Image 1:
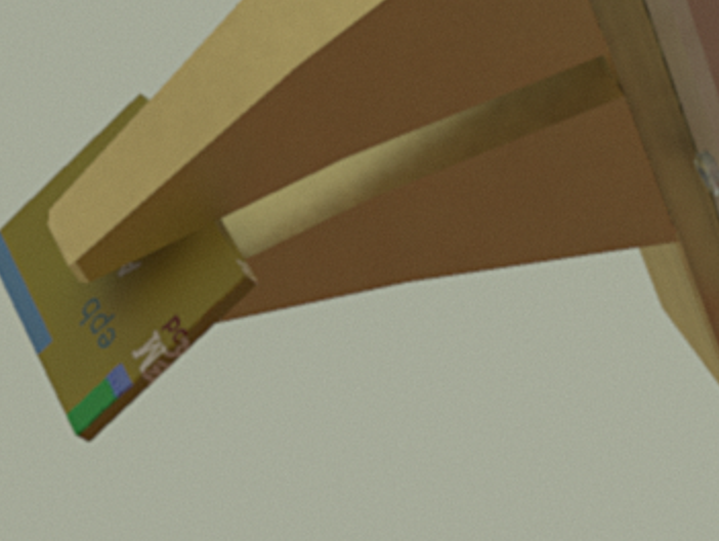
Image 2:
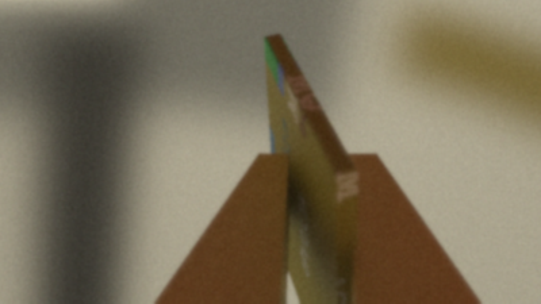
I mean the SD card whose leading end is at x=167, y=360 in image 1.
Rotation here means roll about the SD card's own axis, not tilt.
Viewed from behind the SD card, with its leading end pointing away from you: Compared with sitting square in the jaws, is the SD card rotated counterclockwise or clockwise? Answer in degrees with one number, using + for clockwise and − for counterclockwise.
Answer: 19
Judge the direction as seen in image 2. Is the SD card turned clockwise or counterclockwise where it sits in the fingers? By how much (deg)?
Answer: Counterclockwise, 19 degrees
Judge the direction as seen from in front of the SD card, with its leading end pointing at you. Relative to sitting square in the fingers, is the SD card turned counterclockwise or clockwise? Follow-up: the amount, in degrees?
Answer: Counterclockwise, 19 degrees
